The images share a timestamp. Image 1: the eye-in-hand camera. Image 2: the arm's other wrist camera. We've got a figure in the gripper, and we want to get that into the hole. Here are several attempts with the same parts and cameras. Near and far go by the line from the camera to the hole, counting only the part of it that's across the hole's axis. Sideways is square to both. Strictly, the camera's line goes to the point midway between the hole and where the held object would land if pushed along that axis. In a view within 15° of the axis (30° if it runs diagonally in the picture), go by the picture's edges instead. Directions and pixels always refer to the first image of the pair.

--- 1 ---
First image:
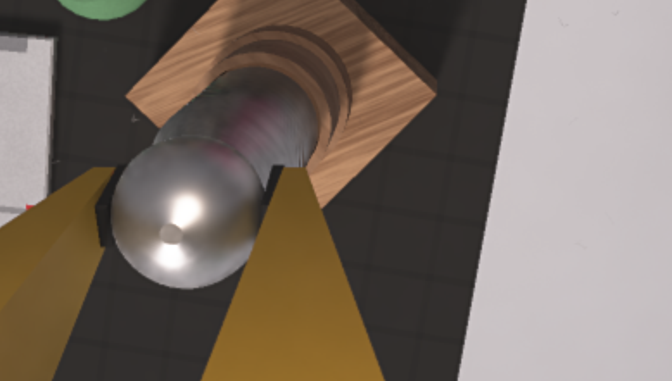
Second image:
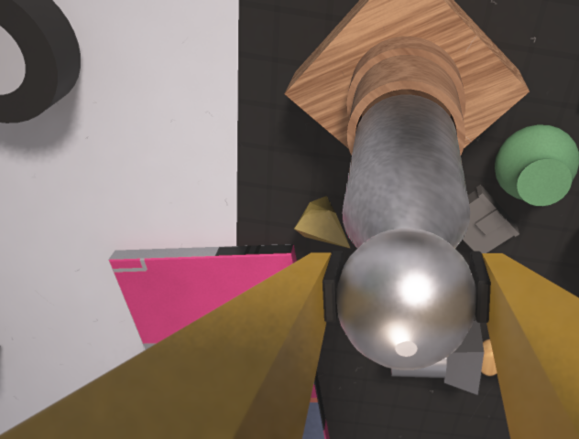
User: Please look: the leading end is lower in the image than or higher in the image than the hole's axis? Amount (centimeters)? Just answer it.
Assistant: 0.01 cm lower
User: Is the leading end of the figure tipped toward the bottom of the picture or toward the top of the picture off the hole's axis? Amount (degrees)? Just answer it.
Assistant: 0°
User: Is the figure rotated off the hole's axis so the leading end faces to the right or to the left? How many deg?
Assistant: 0°
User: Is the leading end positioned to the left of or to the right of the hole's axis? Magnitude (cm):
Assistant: 0.00 cm
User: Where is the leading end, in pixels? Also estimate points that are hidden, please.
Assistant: [256, 127]
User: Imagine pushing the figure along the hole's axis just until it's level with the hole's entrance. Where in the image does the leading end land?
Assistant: [258, 124]

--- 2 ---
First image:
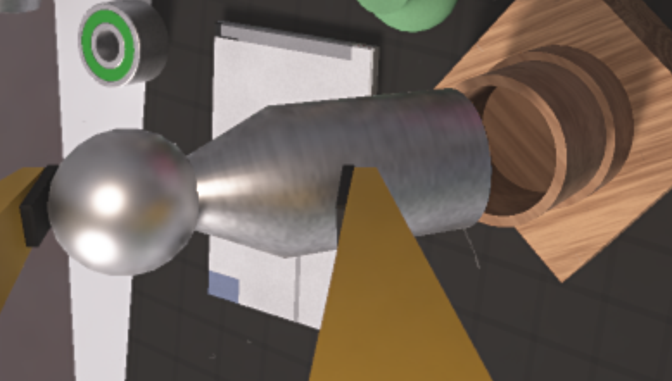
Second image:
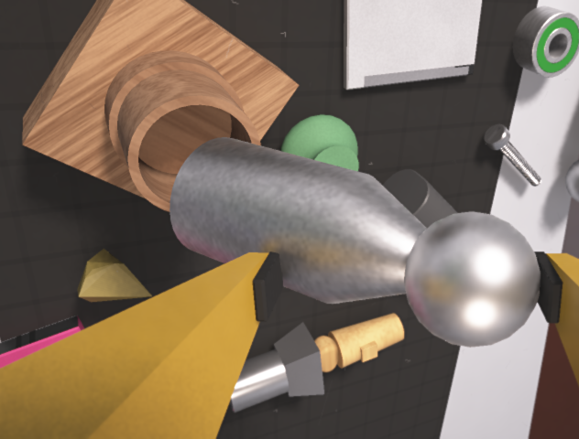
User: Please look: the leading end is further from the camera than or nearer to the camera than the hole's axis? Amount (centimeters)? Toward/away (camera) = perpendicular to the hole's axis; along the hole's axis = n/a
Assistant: 0.10 cm nearer
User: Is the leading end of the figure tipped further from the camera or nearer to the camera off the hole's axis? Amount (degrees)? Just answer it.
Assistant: 29° nearer
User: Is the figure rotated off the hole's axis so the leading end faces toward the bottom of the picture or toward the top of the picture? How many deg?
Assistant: 14° down
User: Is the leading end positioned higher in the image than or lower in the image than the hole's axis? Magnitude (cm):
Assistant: 0.20 cm higher
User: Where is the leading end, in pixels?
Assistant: [456, 157]
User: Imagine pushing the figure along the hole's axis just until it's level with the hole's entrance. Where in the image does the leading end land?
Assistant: [494, 140]

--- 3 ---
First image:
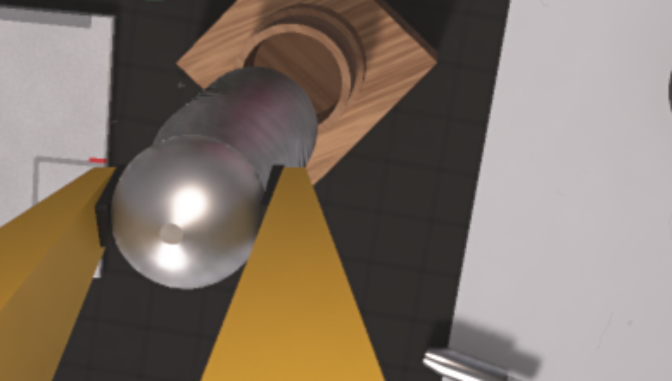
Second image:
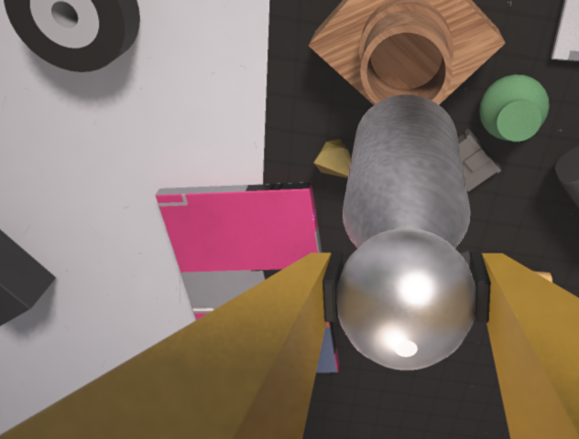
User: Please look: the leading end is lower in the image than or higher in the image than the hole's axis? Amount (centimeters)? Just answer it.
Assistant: 0.00 cm
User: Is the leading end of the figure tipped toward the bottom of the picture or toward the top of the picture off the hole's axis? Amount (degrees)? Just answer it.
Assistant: 0°
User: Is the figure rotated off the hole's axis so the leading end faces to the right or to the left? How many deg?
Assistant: 0°
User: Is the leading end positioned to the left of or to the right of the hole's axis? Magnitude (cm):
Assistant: 0.00 cm
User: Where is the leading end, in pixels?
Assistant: [255, 127]
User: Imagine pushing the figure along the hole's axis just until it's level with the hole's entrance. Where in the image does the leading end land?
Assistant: [291, 82]

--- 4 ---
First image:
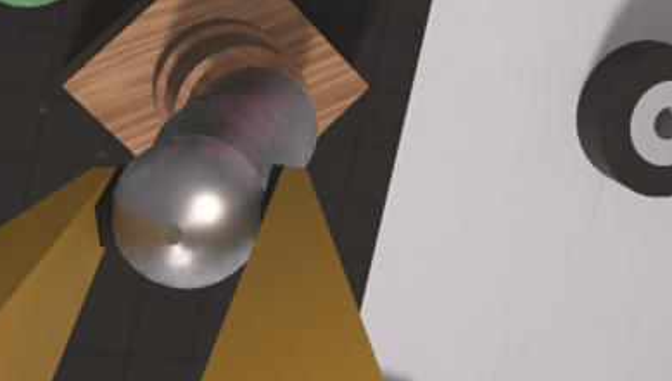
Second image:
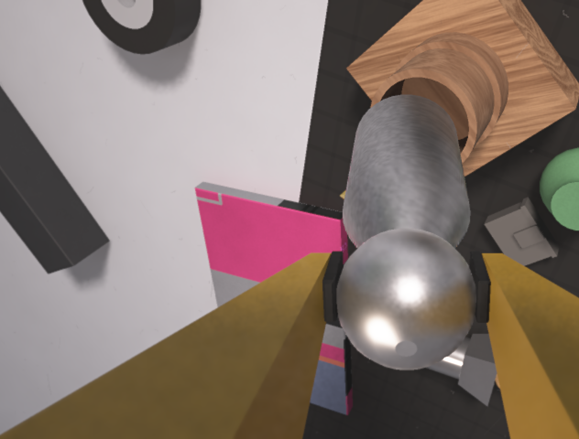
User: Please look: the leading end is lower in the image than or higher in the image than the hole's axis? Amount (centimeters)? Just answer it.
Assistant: 0.00 cm
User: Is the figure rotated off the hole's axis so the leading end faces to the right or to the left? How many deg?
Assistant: 20° right
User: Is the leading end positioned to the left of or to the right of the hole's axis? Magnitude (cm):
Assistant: 0.00 cm
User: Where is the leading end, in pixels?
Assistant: [255, 127]
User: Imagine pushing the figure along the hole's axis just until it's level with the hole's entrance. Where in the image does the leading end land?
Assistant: [245, 114]

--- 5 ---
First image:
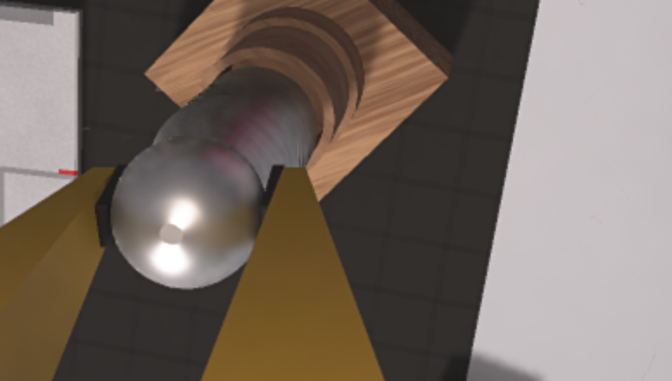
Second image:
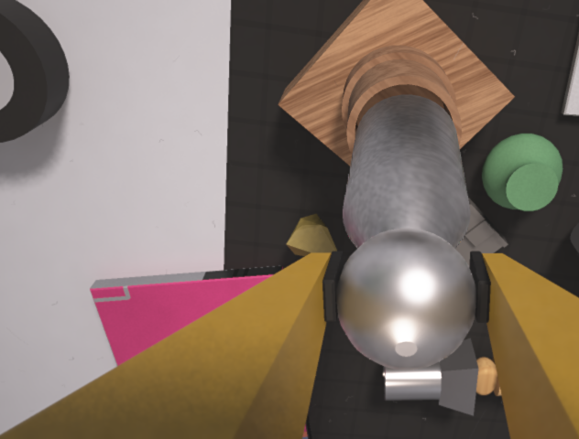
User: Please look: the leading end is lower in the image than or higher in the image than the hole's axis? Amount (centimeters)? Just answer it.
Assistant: 0.01 cm lower
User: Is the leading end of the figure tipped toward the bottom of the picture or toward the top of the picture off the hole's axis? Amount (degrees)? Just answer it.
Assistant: 6° down
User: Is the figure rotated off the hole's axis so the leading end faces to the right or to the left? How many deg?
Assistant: 4° left
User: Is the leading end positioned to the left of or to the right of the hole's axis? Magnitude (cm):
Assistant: 0.01 cm right
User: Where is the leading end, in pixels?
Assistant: [255, 127]
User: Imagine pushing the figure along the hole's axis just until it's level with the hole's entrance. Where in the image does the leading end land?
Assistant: [263, 116]
